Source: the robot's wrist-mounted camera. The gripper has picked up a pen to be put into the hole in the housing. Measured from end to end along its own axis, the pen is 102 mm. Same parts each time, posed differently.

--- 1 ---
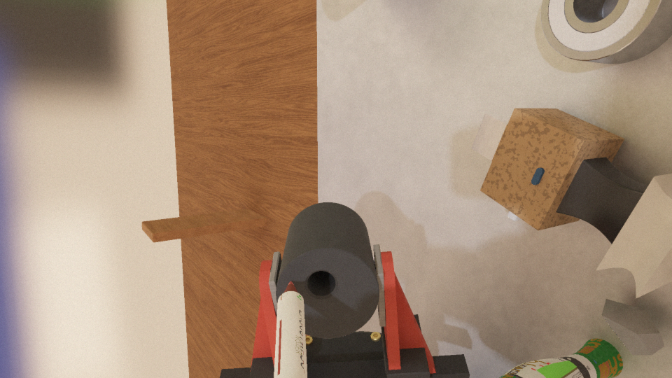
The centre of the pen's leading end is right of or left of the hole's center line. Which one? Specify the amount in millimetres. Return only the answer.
Left, 11 mm
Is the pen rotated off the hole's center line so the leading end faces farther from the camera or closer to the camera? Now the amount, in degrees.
0°
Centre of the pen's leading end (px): (290, 282)

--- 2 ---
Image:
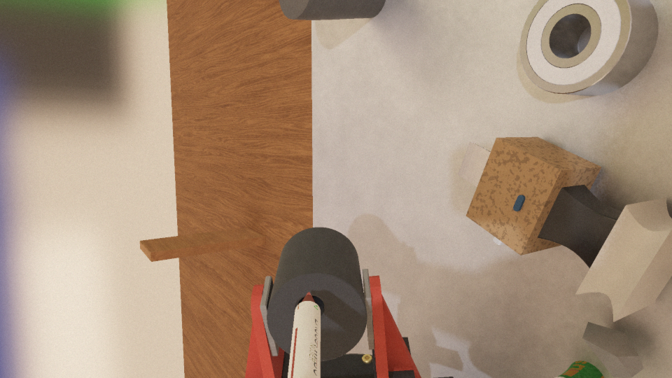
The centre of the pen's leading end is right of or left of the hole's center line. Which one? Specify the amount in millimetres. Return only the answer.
Left, 1 mm
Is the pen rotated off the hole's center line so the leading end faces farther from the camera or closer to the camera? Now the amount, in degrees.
0°
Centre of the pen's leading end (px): (308, 293)

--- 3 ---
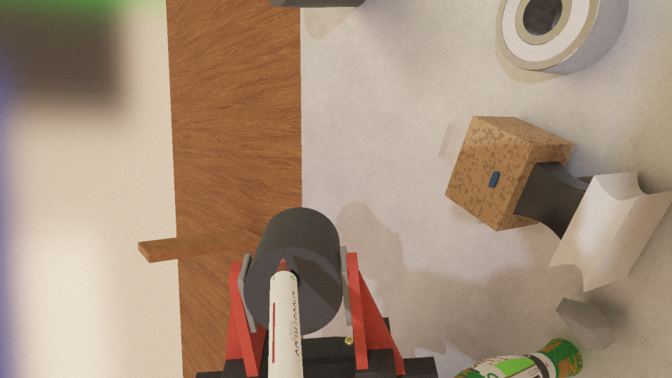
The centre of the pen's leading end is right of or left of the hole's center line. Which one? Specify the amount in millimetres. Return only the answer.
Left, 3 mm
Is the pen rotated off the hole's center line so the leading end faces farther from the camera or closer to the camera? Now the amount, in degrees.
Closer, 8°
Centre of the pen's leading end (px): (283, 259)

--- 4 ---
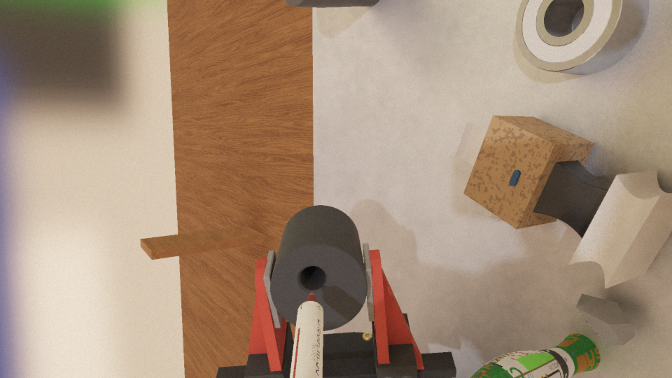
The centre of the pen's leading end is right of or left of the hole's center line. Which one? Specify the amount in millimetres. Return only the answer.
0 mm
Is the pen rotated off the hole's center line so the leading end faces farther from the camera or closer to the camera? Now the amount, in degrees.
0°
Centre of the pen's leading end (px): (311, 293)

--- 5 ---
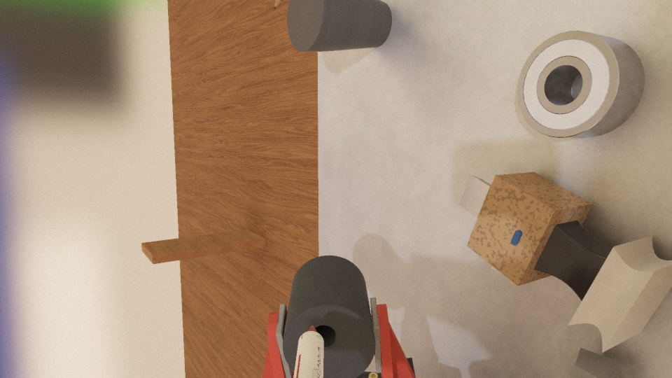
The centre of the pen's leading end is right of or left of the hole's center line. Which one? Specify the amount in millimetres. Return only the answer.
Left, 4 mm
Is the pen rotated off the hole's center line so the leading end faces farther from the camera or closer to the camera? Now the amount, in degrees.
Farther, 9°
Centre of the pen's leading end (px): (312, 326)

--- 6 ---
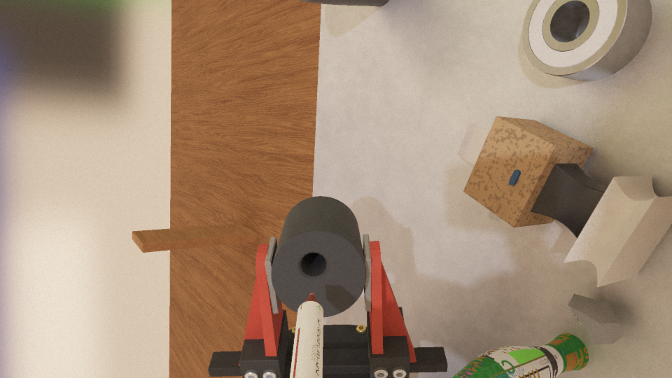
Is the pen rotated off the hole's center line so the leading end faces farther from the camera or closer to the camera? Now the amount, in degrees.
0°
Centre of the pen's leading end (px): (311, 293)

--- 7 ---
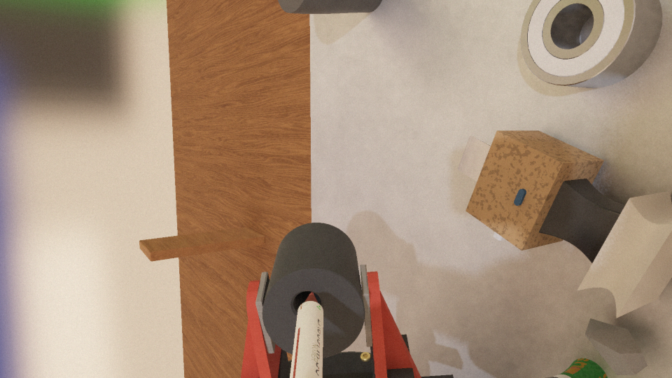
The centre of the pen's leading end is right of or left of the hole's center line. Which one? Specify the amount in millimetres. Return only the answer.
Right, 1 mm
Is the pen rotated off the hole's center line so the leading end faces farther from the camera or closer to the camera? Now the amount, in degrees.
0°
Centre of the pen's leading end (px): (311, 293)

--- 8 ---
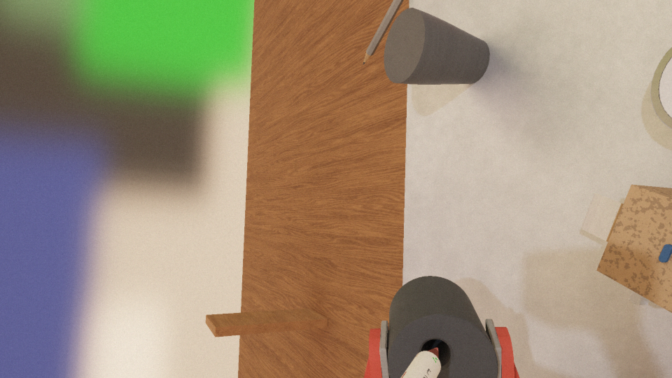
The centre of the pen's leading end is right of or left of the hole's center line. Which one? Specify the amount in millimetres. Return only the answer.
Right, 1 mm
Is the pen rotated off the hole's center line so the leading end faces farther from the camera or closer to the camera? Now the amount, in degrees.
Farther, 5°
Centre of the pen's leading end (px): (437, 348)
